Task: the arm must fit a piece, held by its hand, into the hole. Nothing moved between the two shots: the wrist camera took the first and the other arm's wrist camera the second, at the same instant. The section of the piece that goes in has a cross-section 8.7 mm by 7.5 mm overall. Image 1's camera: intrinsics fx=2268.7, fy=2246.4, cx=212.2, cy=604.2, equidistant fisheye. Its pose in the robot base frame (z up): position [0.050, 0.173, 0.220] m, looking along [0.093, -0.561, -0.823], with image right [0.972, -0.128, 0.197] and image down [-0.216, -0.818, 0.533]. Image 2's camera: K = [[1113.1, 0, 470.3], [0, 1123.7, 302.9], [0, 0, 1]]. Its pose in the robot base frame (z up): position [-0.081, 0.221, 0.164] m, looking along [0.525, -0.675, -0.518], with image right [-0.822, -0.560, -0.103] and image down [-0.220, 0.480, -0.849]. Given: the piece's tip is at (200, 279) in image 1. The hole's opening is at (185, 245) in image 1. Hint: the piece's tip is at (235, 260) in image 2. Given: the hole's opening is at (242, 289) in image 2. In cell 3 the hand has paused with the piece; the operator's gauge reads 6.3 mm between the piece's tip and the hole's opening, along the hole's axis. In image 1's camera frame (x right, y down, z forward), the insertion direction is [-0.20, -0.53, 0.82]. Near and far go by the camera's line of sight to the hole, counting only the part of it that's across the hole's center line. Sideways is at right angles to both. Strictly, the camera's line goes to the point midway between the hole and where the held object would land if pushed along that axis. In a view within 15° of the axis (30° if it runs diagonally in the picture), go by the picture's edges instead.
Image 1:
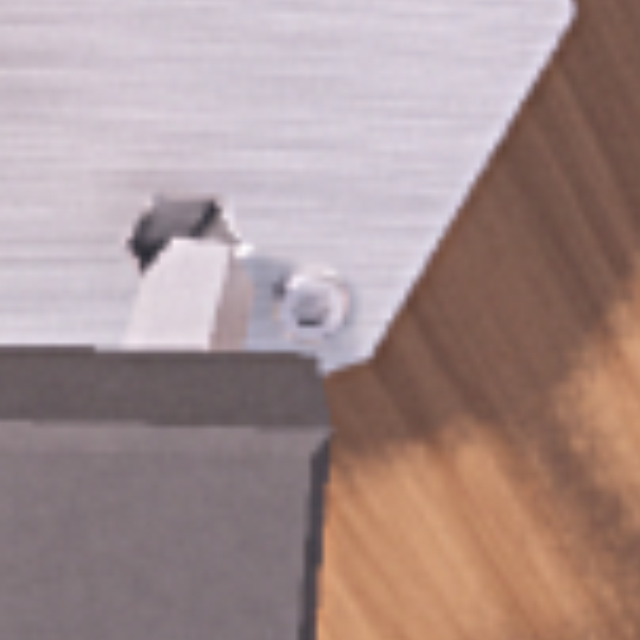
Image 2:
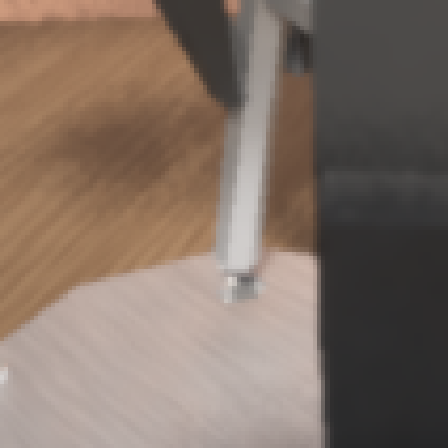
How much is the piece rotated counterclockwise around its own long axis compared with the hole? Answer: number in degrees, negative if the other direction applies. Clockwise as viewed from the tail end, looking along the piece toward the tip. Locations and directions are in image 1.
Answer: +2
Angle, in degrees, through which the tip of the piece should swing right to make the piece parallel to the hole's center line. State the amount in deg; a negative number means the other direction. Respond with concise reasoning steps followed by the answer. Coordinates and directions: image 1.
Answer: Tip at (200, 279)
10 mm back along its center line: (182, 350)
If it were straight, that would be at (226, 335)
The difference has a component of 46.9 px left
At about 13.78 px/mm, that's 46.9 / 13.78 = 3.4 mm
Its tail end leans asin(3.4 / 10) = 20° that way, so its tip points right
Answer: -20
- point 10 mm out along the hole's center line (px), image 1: (210, 297)
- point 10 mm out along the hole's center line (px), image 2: (231, 243)
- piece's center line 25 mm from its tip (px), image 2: (248, 149)
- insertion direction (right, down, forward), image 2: [0.10, 0.85, 0.52]
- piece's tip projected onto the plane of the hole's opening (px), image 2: (242, 288)
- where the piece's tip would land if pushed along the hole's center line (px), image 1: (184, 247)
